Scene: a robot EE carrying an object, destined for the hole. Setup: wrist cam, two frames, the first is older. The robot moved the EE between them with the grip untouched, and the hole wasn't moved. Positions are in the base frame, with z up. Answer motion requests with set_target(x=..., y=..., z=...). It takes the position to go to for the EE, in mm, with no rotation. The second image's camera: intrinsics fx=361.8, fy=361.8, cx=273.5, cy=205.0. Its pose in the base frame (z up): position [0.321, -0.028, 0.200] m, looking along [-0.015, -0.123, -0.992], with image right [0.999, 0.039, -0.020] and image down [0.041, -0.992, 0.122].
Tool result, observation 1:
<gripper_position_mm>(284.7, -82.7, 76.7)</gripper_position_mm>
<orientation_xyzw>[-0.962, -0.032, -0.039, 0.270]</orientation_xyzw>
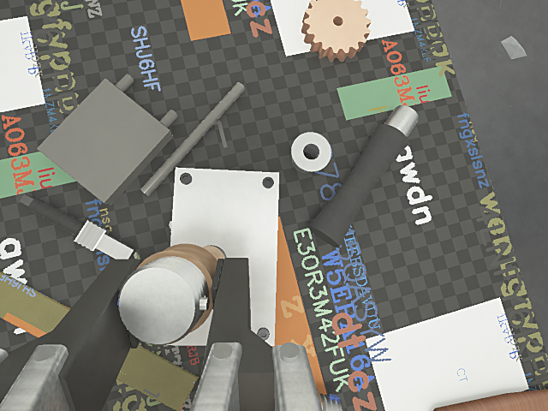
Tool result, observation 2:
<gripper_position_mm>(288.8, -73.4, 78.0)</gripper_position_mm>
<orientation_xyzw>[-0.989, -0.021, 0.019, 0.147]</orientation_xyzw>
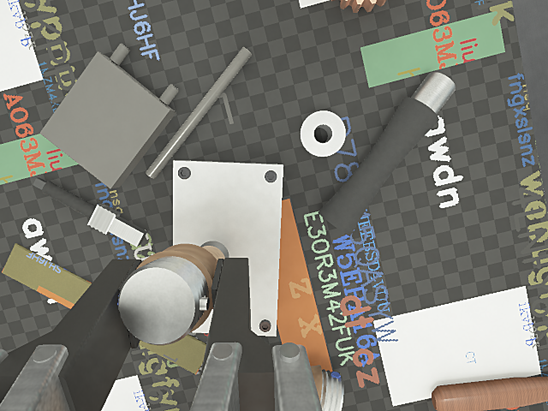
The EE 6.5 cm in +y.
set_target(x=288.8, y=-8.4, z=78.0)

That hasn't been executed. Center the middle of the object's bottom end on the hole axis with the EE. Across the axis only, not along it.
set_target(x=288.7, y=-73.4, z=78.0)

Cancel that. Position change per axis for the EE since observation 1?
(4.1, 9.3, 1.3)
